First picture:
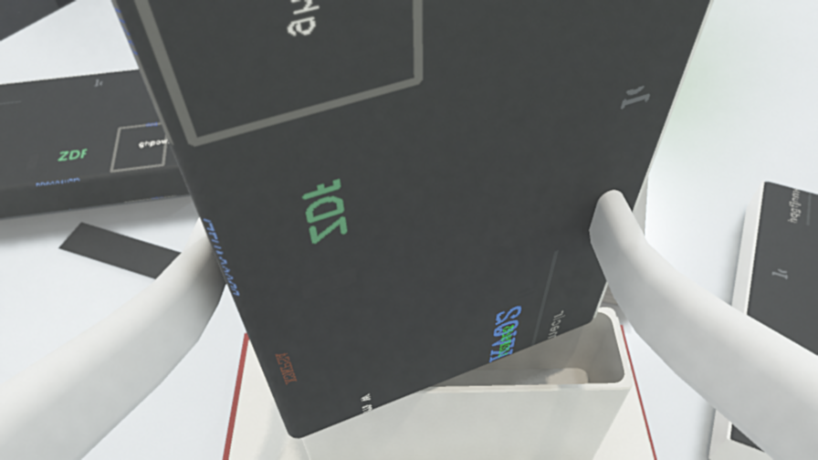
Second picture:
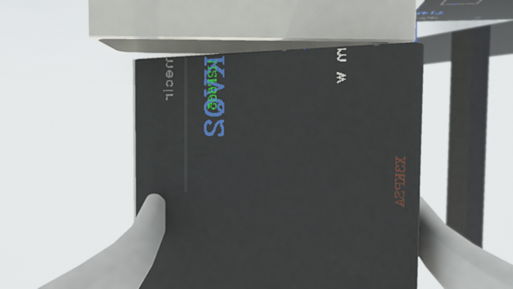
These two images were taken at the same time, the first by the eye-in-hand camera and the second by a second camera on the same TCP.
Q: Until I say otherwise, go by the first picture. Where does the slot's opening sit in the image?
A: [455, 349]
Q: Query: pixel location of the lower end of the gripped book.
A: [436, 345]
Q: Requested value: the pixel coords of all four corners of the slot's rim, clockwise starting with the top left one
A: [297, 317], [609, 311], [627, 383], [289, 389]
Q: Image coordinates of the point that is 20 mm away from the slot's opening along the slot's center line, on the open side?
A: [459, 305]
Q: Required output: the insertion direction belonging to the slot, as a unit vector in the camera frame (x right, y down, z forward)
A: [0.02, 0.64, 0.77]
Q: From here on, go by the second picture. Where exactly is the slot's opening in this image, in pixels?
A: [252, 47]
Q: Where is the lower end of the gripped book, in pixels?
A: [269, 57]
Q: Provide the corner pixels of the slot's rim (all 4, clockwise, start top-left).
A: [94, 38], [409, 42], [384, 55], [119, 52]
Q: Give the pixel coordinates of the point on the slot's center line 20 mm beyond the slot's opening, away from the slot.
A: [252, 118]
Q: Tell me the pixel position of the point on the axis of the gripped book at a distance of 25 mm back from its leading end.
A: [269, 145]
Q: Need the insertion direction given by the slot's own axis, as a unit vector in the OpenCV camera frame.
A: [0.01, -1.00, -0.05]
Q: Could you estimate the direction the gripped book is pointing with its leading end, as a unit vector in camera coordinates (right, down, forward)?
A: [0.01, -1.00, -0.05]
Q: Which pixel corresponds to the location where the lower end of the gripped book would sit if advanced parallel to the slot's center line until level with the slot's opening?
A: [270, 47]
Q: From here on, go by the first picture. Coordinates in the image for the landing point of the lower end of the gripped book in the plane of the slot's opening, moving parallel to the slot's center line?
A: [436, 350]
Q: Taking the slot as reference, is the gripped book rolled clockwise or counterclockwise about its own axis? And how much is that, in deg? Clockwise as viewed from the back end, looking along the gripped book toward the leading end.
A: 22 degrees counterclockwise
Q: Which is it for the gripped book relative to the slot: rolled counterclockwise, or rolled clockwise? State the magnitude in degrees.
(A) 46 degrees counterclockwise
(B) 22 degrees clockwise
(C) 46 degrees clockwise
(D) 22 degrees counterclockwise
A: D
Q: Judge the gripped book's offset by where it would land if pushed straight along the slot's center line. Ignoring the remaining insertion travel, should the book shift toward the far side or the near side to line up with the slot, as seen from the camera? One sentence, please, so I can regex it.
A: It should shift toward the far side.
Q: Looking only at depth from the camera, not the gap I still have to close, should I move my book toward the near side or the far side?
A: Toward the far side.
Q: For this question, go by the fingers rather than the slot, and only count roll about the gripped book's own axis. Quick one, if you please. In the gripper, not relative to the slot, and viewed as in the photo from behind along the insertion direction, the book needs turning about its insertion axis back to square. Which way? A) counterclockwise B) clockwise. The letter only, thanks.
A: B
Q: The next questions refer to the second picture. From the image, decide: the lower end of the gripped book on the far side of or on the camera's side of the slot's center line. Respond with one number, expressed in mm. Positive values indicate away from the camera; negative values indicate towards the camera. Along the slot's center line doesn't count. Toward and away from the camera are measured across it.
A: -0.1
